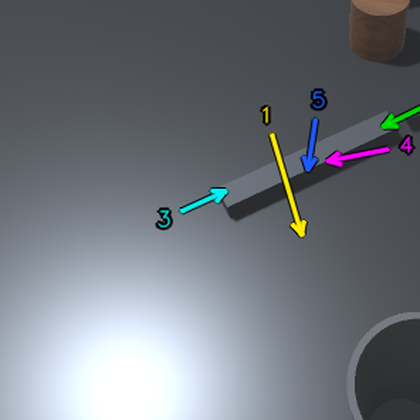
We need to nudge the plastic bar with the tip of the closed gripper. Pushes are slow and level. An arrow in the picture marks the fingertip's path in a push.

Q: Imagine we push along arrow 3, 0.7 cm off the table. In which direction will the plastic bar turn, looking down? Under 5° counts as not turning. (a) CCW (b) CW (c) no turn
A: c
